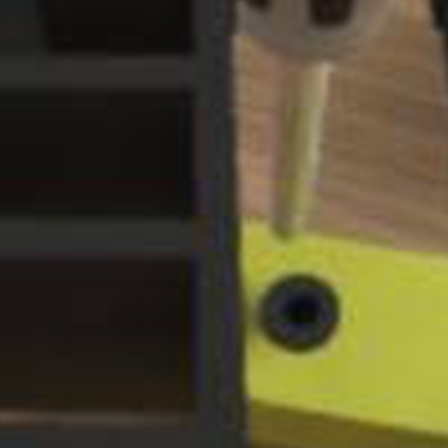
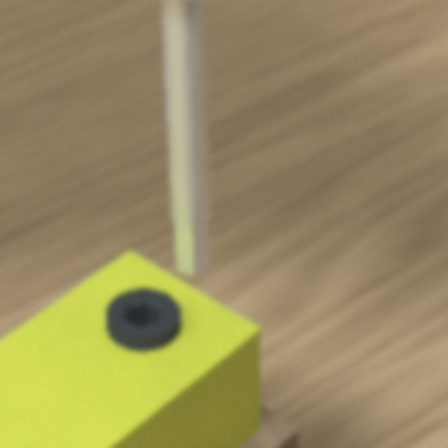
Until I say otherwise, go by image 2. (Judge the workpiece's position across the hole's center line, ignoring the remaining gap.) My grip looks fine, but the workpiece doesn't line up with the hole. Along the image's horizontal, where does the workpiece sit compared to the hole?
To the right of it.
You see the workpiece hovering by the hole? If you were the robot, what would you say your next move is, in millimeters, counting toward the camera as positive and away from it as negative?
-2.3 mm
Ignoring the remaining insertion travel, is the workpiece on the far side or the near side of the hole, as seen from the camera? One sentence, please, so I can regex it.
It is on the near side.
